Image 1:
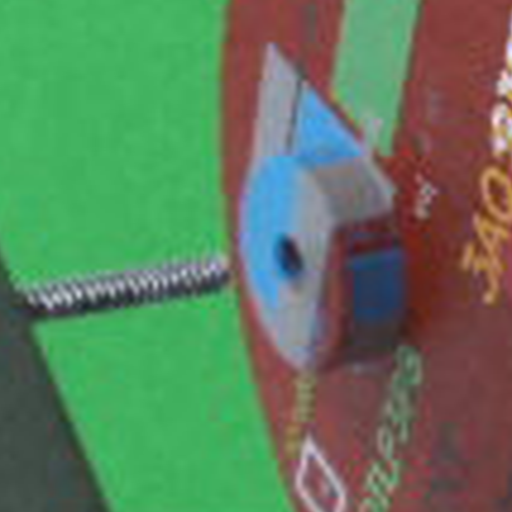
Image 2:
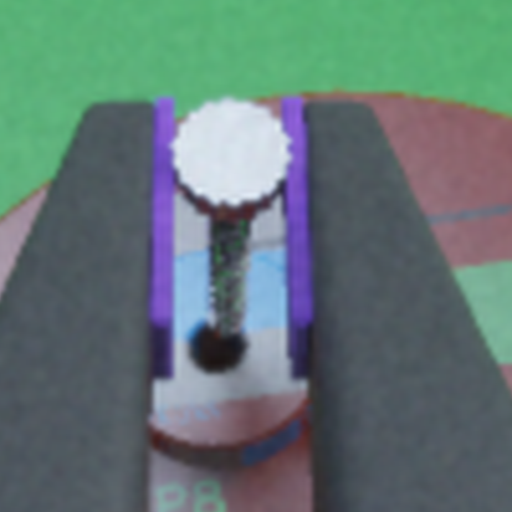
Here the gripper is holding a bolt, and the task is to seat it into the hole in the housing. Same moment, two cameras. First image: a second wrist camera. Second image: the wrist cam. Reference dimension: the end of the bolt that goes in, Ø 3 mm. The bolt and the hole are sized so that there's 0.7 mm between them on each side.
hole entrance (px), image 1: (288, 265)
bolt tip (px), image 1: (220, 272)
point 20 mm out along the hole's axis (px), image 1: (35, 319)
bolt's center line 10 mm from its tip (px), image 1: (94, 295)
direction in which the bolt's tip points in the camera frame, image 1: [0.95, -0.11, 0.30]
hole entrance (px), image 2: (216, 345)
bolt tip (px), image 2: (226, 318)
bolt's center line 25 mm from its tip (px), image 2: (230, 169)
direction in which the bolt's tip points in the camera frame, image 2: [0.00, 0.55, 0.83]
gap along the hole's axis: 5.9 mm
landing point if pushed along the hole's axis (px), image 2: (230, 348)
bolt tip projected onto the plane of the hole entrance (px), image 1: (292, 257)
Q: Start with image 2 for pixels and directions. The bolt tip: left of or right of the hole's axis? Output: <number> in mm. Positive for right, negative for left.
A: 1.1
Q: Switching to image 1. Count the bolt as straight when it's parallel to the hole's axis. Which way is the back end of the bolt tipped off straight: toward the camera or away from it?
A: The back end is tipped toward the camera.
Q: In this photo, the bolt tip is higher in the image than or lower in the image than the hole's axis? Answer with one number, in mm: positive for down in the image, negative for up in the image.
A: -0.5
